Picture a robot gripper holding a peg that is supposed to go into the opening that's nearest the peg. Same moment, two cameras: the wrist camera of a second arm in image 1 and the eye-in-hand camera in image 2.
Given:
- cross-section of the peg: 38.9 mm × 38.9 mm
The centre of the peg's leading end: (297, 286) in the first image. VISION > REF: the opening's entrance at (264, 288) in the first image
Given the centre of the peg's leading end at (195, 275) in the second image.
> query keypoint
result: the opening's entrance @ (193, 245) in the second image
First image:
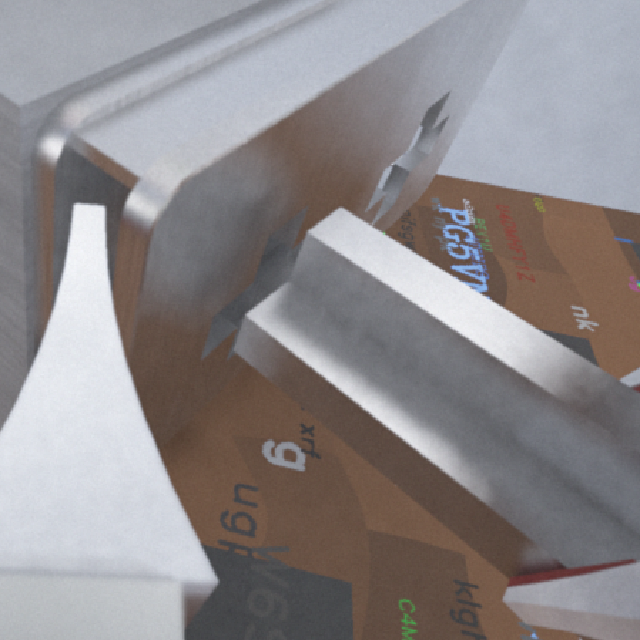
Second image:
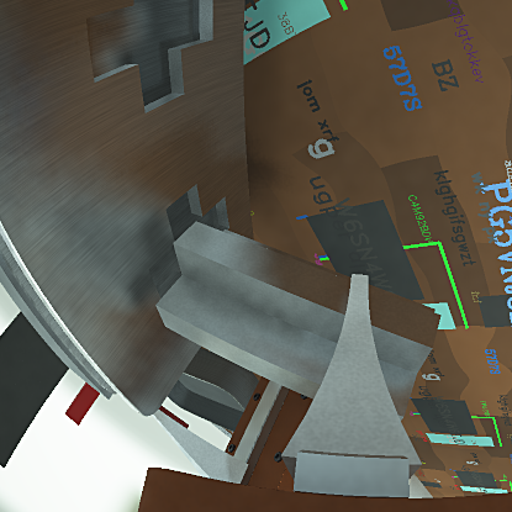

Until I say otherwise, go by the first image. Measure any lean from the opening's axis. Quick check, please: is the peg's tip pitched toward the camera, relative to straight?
No
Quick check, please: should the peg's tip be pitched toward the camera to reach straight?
Yes
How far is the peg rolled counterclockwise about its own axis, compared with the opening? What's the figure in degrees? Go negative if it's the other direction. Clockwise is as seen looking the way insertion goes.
0
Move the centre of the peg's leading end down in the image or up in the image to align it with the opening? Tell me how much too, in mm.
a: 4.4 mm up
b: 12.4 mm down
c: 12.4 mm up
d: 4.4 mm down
d
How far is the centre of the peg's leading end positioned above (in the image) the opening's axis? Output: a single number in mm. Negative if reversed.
4.4
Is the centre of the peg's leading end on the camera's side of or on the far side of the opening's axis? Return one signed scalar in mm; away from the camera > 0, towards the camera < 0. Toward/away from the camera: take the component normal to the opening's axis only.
-8.8
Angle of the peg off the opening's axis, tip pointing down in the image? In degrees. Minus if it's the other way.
-2
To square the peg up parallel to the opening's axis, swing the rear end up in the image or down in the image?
Up
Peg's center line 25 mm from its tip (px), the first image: (402, 362)
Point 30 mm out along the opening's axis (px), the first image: (382, 369)
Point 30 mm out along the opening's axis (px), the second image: (262, 271)
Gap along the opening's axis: 7.6 mm
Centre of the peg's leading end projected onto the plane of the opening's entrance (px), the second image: (179, 268)
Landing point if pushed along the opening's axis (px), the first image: (267, 266)
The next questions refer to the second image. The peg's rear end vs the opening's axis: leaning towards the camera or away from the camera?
Away
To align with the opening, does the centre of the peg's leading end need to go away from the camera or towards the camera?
Away
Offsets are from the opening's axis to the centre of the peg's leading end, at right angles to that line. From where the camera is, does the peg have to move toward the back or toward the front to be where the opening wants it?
back
